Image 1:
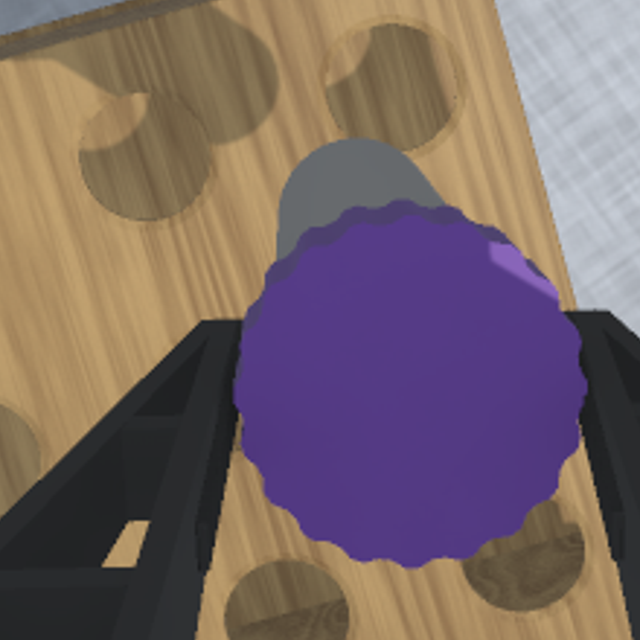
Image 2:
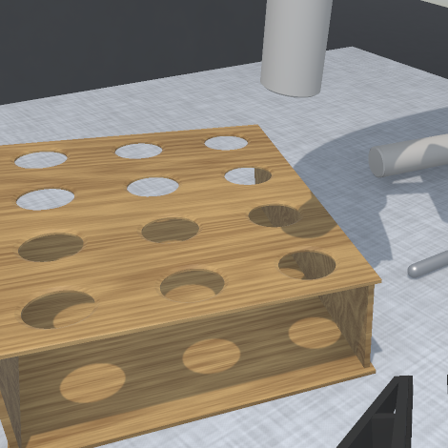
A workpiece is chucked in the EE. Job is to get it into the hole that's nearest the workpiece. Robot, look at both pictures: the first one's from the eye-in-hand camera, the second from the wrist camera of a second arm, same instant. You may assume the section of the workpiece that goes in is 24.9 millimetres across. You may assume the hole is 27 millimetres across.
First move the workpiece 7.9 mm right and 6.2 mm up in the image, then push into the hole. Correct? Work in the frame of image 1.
No. Tilt the workpiece's back end 7° down in the image, pivoting on its tip. Then make that move, and slide it straight in.
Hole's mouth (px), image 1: (391, 89)
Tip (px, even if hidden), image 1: (356, 215)
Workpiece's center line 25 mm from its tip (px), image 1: (363, 236)
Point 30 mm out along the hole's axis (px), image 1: (396, 116)
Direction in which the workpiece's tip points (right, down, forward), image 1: [-0.07, -0.03, 1.00]
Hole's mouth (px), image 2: (307, 262)
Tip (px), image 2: (290, 87)
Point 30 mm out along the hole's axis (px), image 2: (307, 205)
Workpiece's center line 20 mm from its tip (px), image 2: (295, 39)
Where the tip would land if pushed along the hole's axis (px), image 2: (293, 254)
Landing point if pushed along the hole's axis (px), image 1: (353, 119)

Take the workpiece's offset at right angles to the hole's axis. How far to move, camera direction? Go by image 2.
7.6 mm toward the camera.
